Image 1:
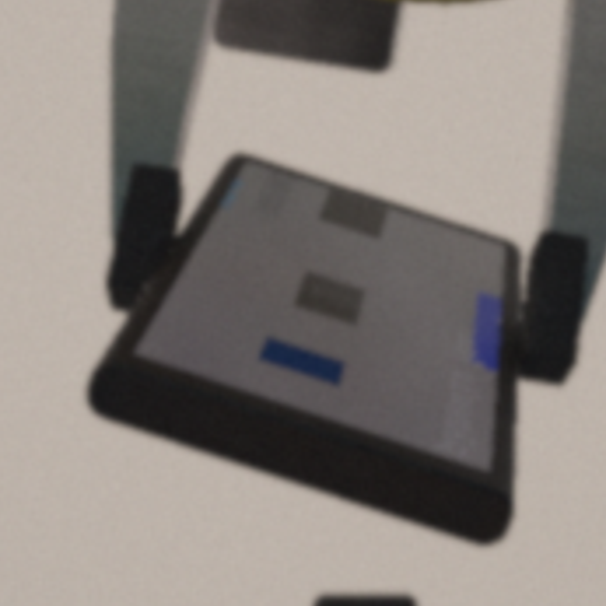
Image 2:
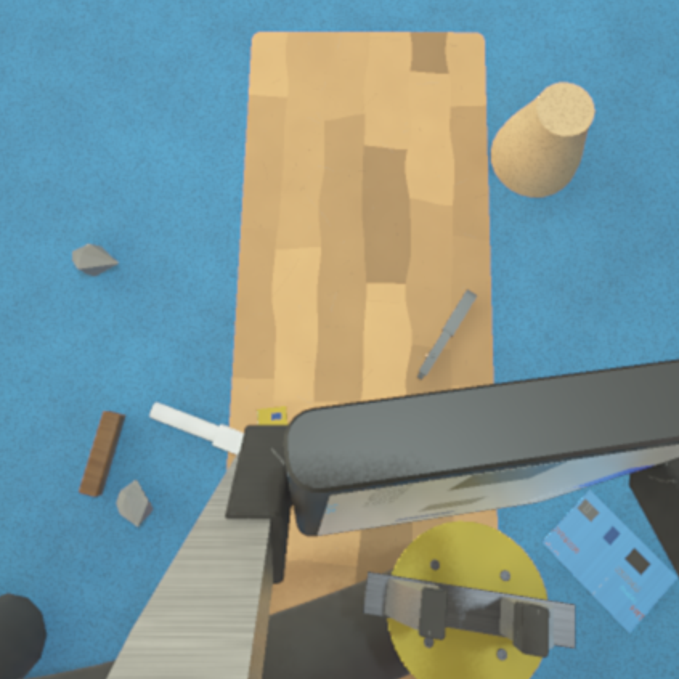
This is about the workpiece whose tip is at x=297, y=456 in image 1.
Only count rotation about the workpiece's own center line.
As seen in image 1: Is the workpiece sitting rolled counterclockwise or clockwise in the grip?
clockwise

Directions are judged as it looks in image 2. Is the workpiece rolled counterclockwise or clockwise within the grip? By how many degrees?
counterclockwise, 8°
